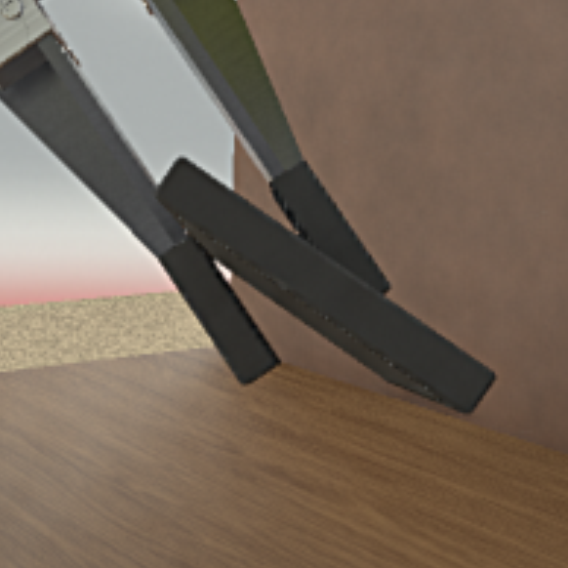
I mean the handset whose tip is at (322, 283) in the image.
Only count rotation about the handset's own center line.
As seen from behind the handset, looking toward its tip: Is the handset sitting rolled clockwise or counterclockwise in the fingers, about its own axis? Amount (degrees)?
clockwise, 21°
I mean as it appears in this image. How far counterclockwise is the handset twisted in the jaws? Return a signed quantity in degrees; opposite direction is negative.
+21
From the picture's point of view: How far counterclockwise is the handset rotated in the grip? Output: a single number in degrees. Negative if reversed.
+21
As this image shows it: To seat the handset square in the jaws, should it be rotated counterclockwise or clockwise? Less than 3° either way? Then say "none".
clockwise
